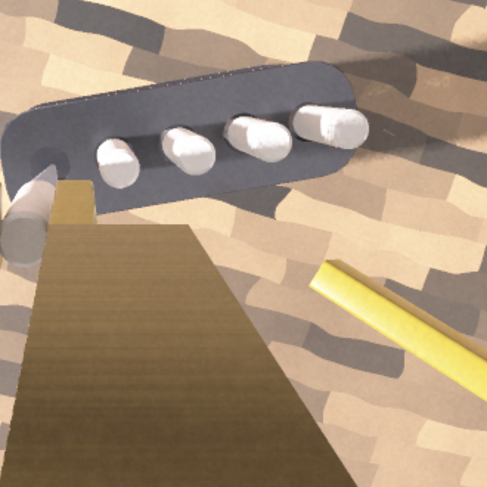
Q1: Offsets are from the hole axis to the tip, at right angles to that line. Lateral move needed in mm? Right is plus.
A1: -1.4 mm

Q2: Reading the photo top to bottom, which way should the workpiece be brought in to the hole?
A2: Toward the bottom

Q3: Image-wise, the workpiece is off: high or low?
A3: High

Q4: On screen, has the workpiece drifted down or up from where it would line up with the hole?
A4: Up

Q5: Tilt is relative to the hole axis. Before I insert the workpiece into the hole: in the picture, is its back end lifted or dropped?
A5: Dropped

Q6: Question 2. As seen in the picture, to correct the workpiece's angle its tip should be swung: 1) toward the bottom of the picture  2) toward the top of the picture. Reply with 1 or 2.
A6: 1
